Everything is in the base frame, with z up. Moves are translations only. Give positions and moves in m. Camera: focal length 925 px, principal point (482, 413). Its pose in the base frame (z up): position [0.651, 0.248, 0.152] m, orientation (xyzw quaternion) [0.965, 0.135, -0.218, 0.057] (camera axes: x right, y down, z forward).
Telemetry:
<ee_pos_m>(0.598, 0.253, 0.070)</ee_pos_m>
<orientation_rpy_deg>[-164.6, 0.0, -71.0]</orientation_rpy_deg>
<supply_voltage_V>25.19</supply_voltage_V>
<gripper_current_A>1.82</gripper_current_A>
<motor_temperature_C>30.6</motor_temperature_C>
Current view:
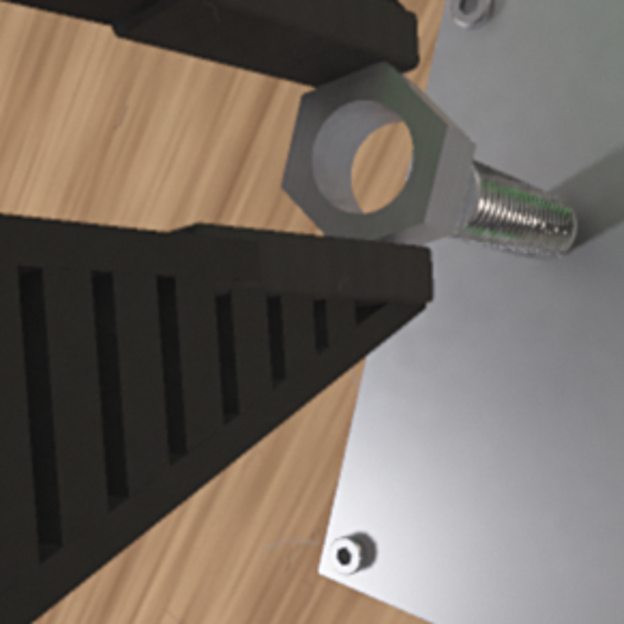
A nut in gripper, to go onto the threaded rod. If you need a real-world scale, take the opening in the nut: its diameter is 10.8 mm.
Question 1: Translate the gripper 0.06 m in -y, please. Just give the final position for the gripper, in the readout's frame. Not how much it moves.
(0.598, 0.193, 0.070)
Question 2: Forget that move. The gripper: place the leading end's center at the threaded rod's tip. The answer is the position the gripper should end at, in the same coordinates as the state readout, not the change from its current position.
(0.597, 0.253, 0.059)
